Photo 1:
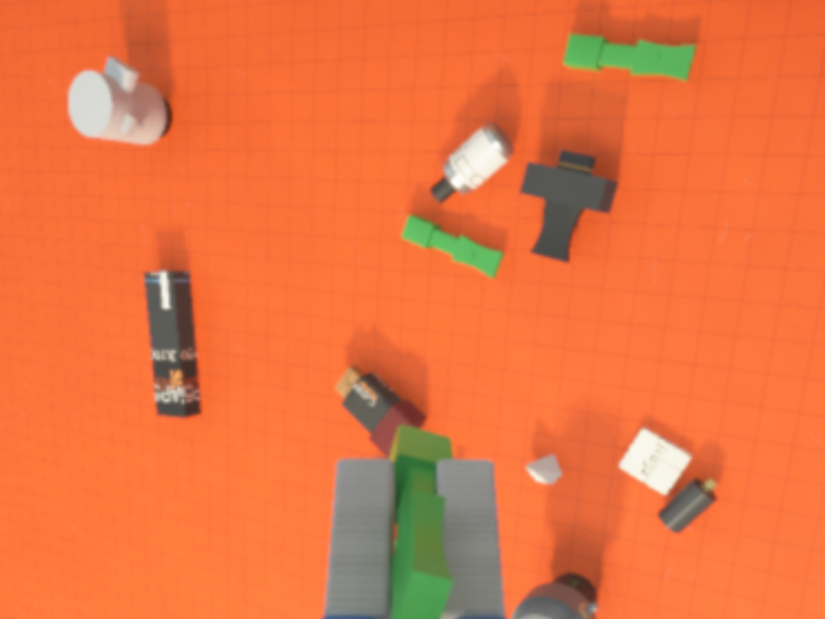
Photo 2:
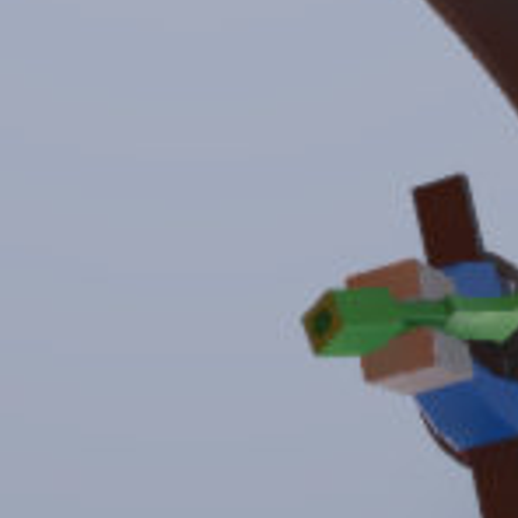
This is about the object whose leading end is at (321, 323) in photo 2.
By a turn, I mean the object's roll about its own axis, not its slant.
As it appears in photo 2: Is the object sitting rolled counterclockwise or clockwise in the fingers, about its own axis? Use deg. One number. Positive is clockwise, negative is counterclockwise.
-15
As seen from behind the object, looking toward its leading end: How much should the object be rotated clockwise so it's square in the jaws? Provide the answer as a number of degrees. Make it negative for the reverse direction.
-15
